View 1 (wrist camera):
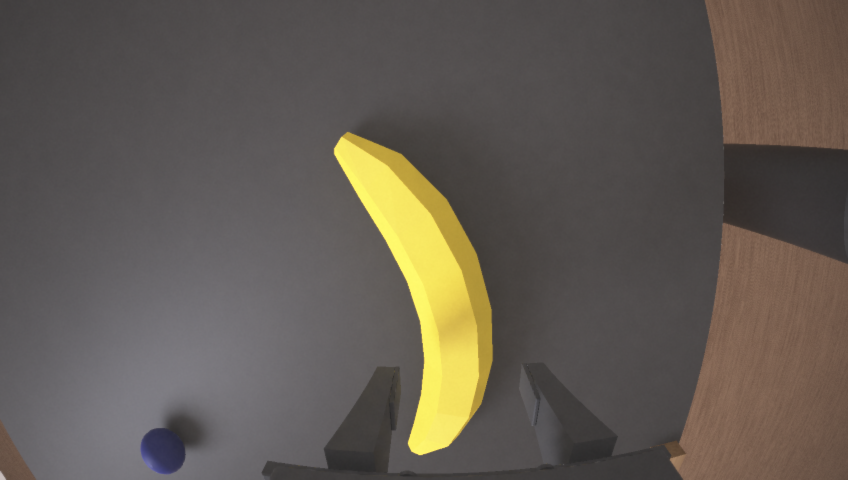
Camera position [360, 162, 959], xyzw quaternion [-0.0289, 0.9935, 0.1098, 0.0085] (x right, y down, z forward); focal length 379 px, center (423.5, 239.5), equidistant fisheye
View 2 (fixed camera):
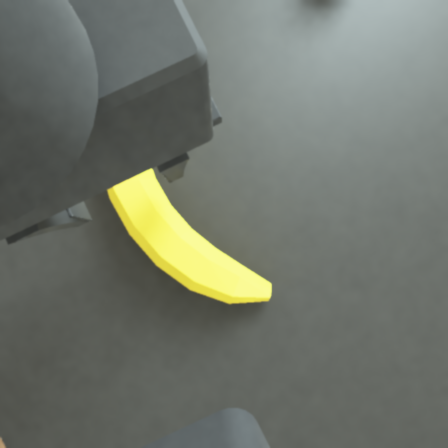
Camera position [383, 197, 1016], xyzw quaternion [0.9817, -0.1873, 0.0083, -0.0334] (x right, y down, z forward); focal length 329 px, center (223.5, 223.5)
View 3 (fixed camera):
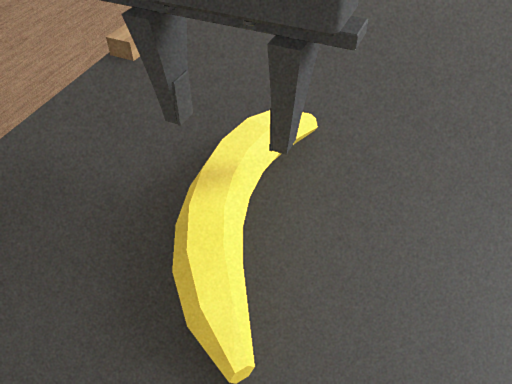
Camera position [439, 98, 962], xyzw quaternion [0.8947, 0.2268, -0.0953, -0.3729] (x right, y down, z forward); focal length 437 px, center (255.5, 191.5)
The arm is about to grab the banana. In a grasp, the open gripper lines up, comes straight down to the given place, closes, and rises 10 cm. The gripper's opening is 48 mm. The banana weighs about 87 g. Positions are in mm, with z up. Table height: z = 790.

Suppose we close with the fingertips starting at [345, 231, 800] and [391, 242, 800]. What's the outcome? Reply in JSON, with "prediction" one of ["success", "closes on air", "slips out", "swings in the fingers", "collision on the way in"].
{"prediction": "collision on the way in"}
